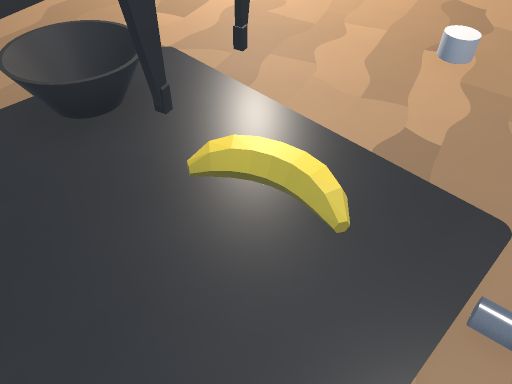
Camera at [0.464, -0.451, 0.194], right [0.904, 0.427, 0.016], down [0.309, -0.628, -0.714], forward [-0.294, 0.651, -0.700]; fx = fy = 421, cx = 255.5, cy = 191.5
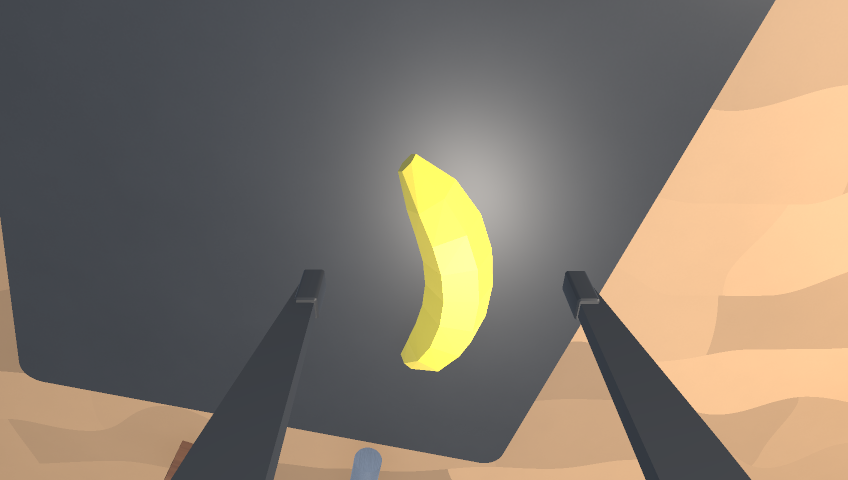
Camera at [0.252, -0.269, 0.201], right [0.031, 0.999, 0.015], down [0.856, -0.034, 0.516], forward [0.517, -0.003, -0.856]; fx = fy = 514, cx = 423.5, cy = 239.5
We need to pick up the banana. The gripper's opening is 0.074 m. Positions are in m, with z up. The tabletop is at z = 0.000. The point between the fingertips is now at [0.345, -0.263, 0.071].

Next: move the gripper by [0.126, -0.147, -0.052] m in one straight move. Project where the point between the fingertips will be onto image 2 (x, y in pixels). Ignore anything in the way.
[163, 426]

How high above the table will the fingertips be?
0.019 m

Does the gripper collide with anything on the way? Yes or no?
No
